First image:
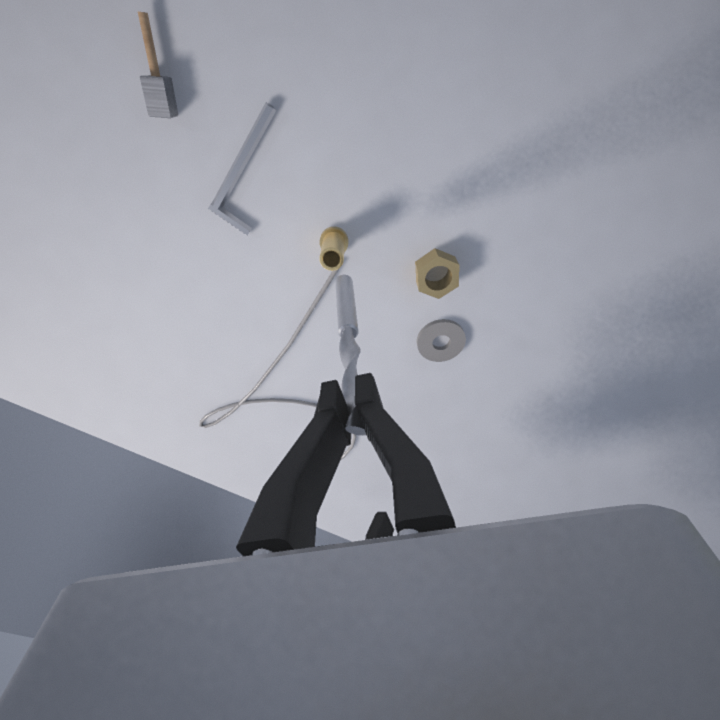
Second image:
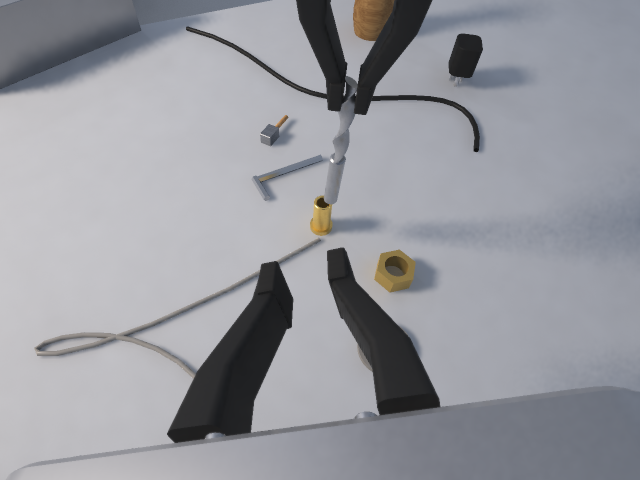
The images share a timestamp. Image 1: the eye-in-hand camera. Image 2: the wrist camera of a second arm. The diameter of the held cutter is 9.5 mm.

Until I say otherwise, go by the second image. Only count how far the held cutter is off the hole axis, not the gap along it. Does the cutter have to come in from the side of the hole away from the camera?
No

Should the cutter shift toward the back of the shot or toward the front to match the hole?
Toward the back
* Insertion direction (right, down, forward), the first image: [0.00, -0.61, 0.80]
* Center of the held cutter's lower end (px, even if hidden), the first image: (343, 281)
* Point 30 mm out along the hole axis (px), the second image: (325, 173)
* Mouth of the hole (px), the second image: (323, 202)
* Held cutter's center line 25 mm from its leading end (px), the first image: (346, 308)
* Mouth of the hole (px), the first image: (331, 259)
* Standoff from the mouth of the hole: 14 mm
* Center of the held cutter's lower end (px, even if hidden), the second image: (330, 199)
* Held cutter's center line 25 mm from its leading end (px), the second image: (334, 177)
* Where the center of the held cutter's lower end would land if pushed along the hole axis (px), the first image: (344, 270)

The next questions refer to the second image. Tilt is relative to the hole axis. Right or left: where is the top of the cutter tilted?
right

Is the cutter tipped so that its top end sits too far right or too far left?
right

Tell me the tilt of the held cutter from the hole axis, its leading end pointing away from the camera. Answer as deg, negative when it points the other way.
7

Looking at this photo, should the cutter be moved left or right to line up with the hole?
It should be moved left.

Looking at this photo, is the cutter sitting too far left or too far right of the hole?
It's sitting too far right.
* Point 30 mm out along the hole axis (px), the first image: (328, 283)
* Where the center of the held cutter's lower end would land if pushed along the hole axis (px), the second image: (329, 211)

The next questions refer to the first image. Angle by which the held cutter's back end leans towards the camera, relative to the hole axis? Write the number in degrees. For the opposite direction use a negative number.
-6
